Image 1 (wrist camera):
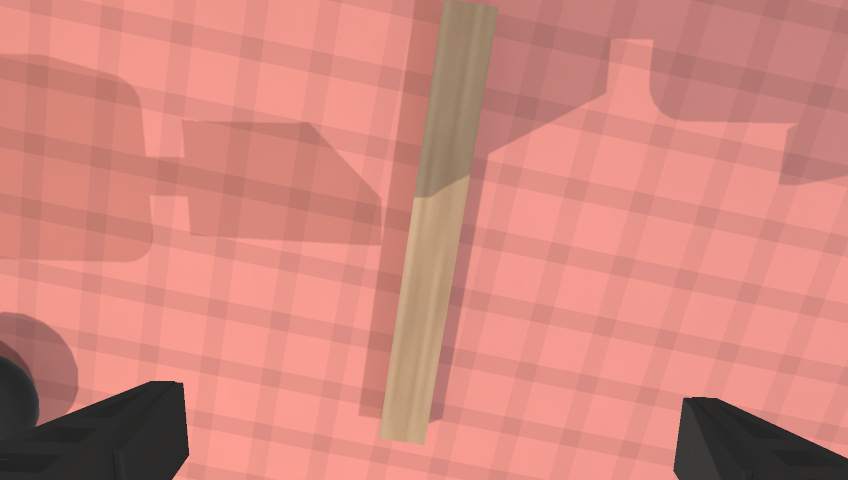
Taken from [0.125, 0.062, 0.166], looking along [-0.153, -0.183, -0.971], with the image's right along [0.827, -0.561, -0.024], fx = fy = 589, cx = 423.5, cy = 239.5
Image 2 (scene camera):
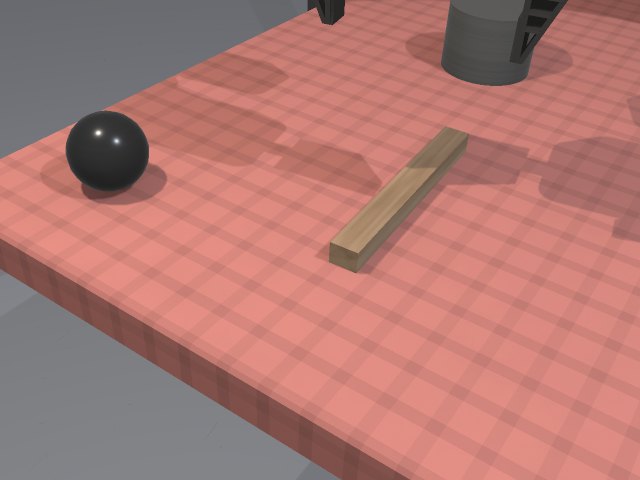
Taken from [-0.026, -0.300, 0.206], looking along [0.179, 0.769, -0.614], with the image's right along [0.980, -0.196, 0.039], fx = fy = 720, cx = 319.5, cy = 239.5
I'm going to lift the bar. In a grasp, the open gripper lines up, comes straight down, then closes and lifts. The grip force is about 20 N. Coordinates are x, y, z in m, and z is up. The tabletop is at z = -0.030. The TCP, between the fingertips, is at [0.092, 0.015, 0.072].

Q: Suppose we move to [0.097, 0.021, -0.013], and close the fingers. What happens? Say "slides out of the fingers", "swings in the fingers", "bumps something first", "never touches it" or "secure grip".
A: never touches it

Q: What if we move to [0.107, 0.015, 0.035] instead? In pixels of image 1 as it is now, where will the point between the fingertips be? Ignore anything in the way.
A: [484, 309]

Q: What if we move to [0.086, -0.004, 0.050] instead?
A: [455, 452]

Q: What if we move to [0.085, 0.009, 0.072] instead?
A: [414, 471]

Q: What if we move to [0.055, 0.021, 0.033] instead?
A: [297, 397]

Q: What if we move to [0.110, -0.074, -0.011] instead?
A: [623, 463]

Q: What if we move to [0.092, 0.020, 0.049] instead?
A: [419, 350]
